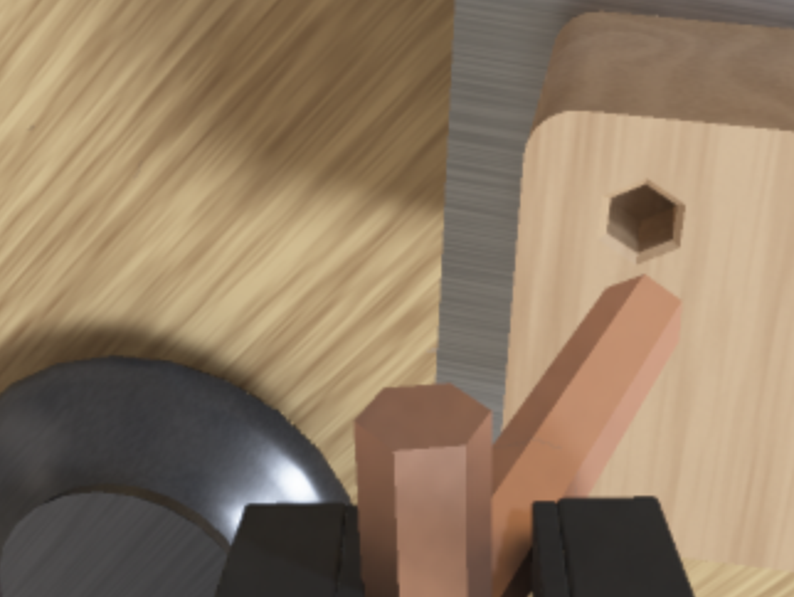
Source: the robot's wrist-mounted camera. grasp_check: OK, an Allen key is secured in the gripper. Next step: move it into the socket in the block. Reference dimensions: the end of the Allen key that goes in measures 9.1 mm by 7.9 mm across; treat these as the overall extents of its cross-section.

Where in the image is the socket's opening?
x=641, y=222

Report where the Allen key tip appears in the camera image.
x=644, y=311

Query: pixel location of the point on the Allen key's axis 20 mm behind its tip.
x=581, y=407

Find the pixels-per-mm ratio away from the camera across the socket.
7.4

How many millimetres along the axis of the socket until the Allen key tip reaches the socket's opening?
34.8 mm

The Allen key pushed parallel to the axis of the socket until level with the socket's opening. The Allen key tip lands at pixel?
x=653, y=178

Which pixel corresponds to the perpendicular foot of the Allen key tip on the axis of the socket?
x=629, y=361

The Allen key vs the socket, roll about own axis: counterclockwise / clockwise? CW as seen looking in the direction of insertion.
counterclockwise

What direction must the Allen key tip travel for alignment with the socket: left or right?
left

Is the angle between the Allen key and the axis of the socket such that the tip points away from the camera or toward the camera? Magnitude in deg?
0.1 degrees toward

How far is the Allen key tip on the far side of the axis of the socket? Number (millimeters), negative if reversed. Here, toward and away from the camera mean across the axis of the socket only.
-5.9

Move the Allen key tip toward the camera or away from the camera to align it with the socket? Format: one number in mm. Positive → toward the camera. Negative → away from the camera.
-5.9

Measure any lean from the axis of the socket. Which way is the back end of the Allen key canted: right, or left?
It's canted left.

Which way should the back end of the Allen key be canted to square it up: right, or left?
It should be canted right.
